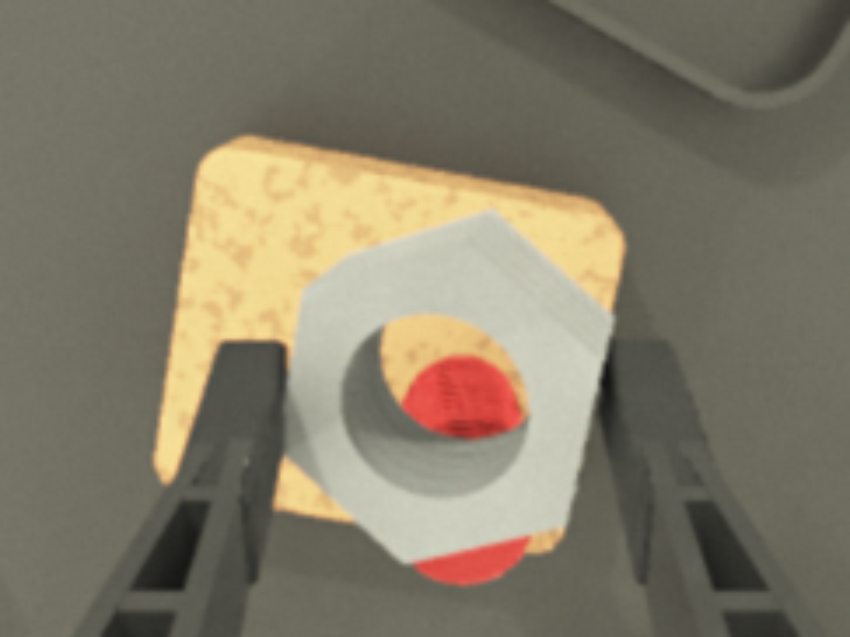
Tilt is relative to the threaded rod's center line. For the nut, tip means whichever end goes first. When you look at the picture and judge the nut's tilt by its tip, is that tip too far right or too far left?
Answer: The tip is too far right.
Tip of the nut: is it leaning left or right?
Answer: Right.
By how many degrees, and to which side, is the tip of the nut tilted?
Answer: 11.6° to the right
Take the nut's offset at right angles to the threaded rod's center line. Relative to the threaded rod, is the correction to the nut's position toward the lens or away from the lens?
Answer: Away from the lens
